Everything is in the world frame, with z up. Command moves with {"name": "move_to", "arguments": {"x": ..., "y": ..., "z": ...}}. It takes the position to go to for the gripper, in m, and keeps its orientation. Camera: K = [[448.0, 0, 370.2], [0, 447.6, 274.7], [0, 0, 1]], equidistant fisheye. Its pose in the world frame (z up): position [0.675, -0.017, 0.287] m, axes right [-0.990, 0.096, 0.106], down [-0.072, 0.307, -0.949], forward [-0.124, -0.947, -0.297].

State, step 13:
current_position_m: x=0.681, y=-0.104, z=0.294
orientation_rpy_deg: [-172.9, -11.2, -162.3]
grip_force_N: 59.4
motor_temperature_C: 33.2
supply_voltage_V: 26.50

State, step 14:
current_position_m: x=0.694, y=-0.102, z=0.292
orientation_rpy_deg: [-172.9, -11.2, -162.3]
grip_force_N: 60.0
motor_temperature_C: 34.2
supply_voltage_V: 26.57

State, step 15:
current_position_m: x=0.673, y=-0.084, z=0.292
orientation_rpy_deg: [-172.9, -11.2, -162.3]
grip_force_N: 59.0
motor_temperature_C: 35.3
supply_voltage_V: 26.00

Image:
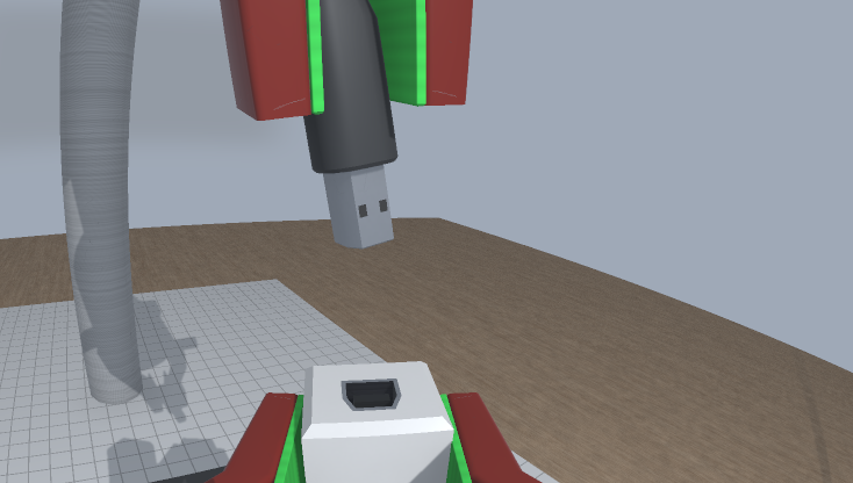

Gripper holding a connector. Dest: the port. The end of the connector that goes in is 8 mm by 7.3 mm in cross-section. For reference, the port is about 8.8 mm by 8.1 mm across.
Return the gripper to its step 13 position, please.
{"name": "move_to", "arguments": {"x": 0.681, "y": -0.104, "z": 0.294}}
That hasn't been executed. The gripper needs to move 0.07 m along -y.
{"name": "move_to", "arguments": {"x": 0.673, "y": -0.154, "z": 0.292}}
